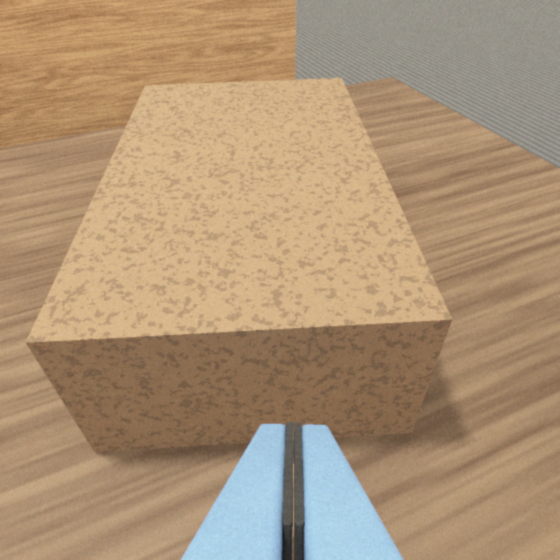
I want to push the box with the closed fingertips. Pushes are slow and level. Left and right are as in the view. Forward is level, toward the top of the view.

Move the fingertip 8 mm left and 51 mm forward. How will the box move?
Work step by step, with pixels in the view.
The push goes from (293, 436) to (267, 298).
In the view, it goes mostly up.
The center of mass is at (248, 219). Projected to the push's height, it's at (244, 170).
The push's line passes through the center of mass.
Pushing up, through the center of mass, slides it with almost no turn.
Answer: It slides along with almost no turn.
